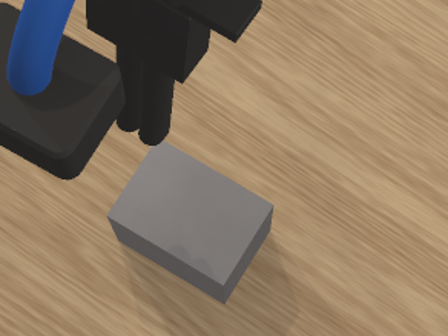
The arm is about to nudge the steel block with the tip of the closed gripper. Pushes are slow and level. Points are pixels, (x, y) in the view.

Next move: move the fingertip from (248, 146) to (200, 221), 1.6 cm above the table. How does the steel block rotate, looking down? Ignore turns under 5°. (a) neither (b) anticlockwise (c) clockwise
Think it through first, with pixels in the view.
In the view, it goes mostly down.
The center of mass is at (192, 223). Projected to the push's height, it's at (193, 229).
The push's line passes through the center of mass.
Pushing down, through the center of mass, slides it with almost no turn.
Answer: a
